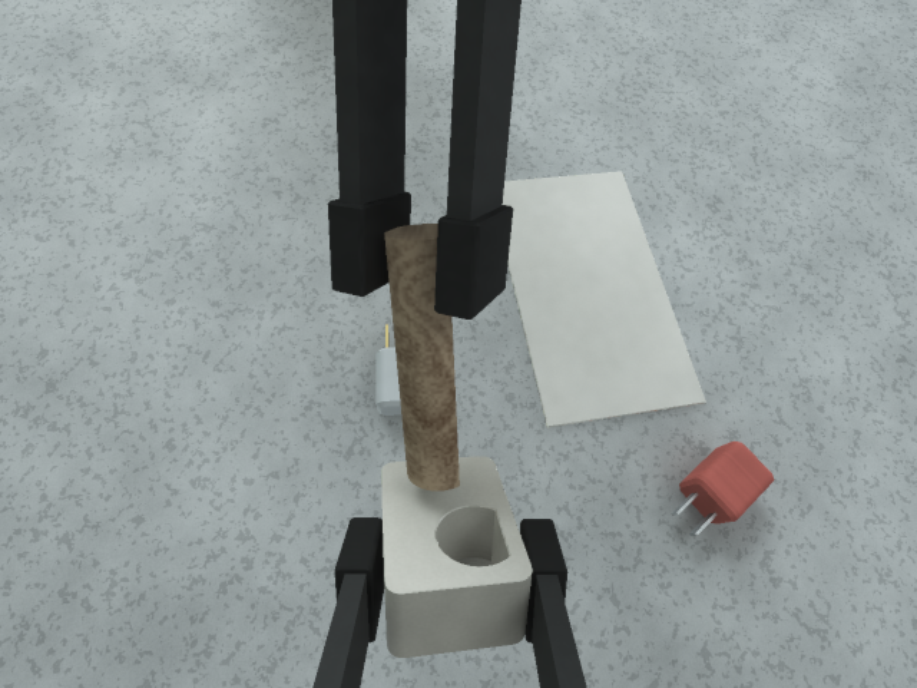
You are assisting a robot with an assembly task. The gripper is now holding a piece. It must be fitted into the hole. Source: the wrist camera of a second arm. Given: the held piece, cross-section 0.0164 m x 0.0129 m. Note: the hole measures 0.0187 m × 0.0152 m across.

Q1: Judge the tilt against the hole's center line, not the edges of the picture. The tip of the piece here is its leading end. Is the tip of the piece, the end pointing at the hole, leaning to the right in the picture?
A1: Yes
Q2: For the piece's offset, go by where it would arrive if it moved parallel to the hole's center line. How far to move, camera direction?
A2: 13.8 mm toward the camera.
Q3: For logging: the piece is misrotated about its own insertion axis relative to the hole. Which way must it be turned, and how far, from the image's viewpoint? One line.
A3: counterclockwise 7 degrees
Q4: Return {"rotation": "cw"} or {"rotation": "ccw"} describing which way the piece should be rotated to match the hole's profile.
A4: {"rotation": "ccw"}
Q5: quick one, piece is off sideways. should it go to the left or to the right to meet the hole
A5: to the right
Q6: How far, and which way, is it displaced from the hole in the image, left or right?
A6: 9.3 mm left
